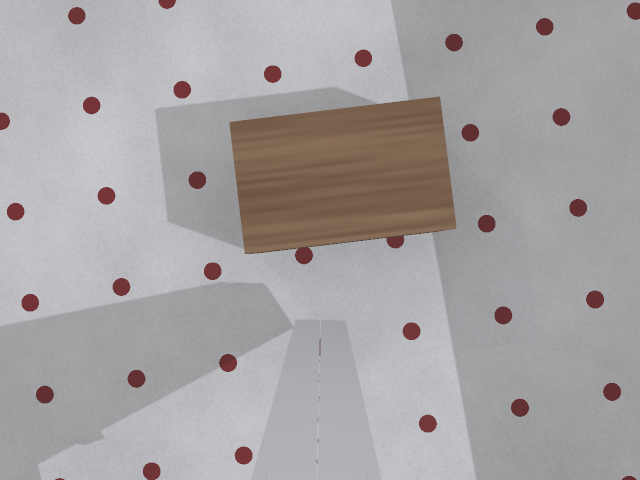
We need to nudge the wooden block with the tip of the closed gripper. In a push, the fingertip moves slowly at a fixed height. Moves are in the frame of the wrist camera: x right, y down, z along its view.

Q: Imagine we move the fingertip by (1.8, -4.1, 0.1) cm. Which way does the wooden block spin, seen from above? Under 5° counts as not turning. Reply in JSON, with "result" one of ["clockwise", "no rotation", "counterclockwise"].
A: {"result": "counterclockwise"}

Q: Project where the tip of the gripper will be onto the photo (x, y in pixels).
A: (391, 168)
